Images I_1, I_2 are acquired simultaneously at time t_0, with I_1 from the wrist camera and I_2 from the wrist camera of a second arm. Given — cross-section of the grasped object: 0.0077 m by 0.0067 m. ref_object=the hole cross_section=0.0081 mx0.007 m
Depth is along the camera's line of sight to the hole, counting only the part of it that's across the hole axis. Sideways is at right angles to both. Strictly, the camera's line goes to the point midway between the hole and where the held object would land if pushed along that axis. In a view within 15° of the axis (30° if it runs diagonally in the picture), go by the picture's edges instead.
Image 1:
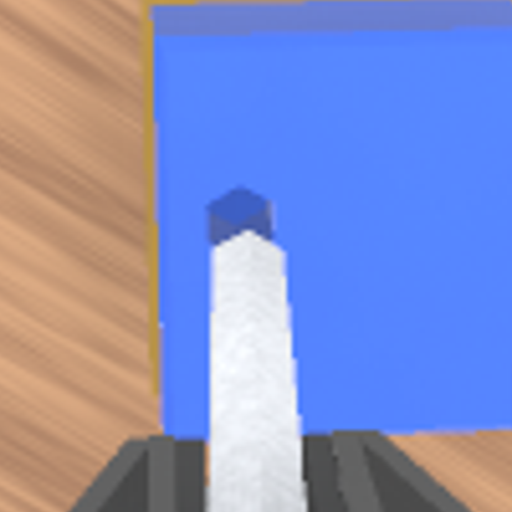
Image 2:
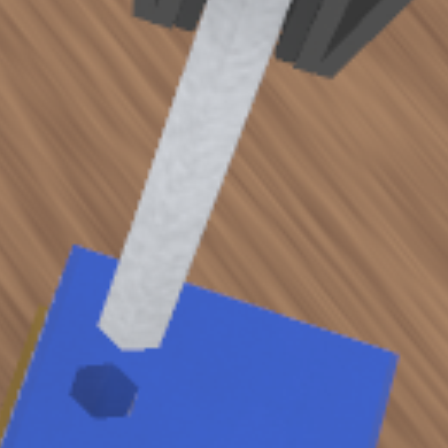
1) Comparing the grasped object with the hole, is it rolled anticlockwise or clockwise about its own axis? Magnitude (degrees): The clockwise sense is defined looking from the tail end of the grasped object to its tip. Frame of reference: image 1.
4° clockwise
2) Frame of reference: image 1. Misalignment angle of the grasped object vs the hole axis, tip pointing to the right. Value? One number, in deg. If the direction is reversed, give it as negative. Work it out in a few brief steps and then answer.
Tip at (247, 265)
30 mm back along its center line: (252, 415)
If it were straight, that would be at (270, 417)
The difference has a component of 17.5 px to the left
At about 12.65 px/mm, that's 17.5 / 12.65 = 1.4 mm
Its tail end leans asin(1.4 / 30) = 3° that way, so its tip points to the right
=> +3
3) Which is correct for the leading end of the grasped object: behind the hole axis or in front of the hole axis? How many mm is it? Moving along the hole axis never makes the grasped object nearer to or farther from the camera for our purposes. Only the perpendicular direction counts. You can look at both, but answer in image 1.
0.0 mm
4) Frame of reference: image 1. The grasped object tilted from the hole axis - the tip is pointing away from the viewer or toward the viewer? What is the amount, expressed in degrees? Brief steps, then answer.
If it were straight, the grasped object would be seen about 24° from end-on
It's seen about 23° from end-on
Its tail end leans 24 - 23 = 1° toward the viewer, so its tip points away from the viewer
=> 1° away
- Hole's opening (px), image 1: (240, 222)
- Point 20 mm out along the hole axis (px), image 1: (253, 304)
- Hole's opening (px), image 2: (104, 391)
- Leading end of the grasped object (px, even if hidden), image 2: (132, 326)
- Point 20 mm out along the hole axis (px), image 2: (156, 271)
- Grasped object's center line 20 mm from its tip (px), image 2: (181, 191)
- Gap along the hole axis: 11.1 mm
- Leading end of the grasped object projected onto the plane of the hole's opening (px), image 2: (104, 391)
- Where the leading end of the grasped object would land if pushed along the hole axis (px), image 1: (240, 222)
